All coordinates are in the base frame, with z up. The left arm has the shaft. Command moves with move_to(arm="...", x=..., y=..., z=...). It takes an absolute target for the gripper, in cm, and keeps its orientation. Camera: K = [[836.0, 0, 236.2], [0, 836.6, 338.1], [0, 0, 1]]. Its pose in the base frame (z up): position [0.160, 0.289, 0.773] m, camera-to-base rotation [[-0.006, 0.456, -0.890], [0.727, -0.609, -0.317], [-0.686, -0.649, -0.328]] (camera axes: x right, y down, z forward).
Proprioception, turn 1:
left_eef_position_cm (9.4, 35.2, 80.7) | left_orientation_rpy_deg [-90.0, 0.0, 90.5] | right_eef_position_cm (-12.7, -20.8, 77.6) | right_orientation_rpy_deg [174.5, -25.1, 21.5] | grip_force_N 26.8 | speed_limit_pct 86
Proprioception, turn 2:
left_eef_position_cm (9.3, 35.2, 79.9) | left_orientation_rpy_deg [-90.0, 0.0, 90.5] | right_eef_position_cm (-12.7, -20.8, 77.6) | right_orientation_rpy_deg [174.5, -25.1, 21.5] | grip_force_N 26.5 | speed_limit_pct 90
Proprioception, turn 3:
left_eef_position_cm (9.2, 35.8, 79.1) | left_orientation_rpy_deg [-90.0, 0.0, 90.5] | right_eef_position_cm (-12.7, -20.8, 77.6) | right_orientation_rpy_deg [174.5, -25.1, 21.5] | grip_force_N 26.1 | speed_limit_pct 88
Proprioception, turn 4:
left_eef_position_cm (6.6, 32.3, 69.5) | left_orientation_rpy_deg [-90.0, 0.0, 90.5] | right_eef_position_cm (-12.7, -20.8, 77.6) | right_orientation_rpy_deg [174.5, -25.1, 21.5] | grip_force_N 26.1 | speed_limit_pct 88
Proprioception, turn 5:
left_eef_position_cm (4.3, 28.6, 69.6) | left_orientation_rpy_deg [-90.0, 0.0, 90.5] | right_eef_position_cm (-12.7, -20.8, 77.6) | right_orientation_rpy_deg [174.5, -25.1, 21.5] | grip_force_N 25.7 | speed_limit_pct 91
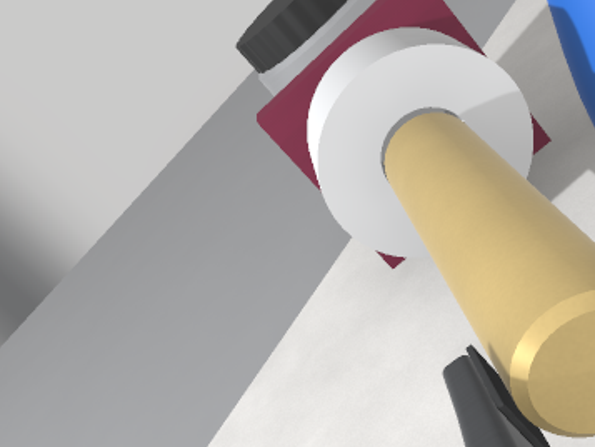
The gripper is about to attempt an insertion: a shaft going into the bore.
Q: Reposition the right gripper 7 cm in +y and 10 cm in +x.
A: move_to(arm="right", x=-2.7, y=-13.8, z=77.6)

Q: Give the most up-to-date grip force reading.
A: 25.7 N

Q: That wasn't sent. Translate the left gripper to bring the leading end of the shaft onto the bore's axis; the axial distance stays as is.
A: move_to(arm="left", x=4.3, y=28.6, z=69.6)
